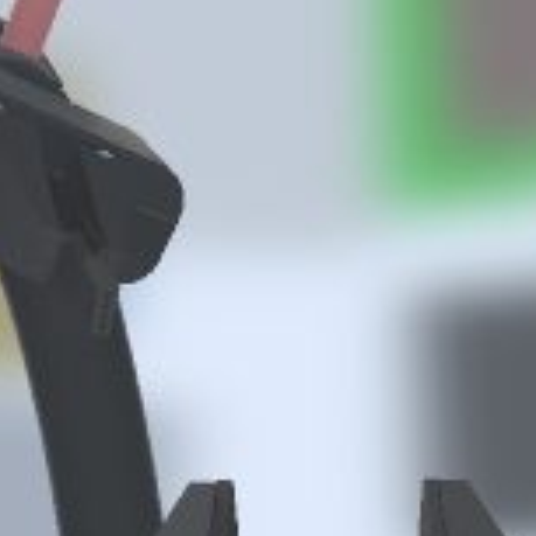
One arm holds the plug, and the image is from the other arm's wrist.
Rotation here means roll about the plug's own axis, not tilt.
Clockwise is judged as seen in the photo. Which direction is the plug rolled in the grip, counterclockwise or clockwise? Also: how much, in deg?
13 deg counterclockwise
